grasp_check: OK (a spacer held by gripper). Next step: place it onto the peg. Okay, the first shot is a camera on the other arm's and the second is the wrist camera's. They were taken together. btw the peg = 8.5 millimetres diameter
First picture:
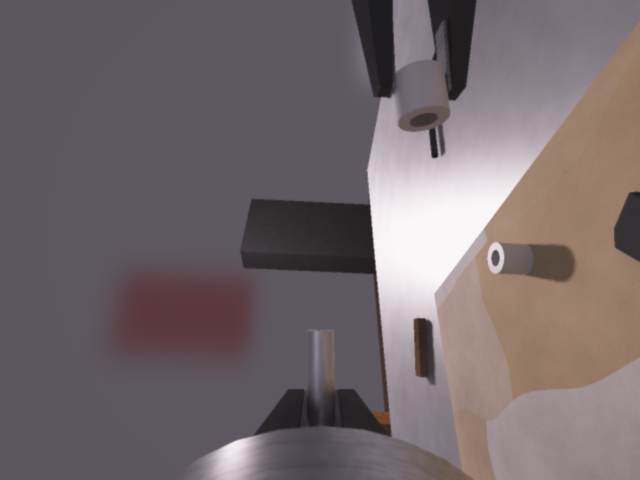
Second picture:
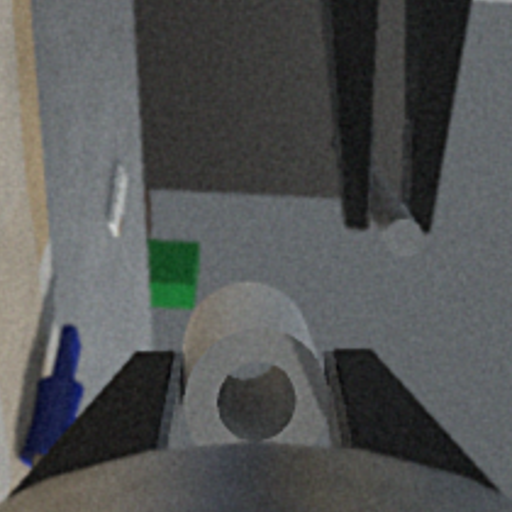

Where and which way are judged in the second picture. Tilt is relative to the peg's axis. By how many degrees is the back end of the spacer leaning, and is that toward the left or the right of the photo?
4°, toward the right.

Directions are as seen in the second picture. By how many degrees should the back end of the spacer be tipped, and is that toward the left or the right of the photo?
4°, toward the left.

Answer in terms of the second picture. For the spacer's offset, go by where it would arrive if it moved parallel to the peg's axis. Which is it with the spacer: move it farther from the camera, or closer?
Move it farther from the camera, 18 mm.

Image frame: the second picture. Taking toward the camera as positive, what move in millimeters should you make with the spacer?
-18 mm

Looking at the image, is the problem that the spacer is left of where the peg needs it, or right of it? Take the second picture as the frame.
It's left of it.

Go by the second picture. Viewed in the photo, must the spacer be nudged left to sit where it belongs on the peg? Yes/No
No
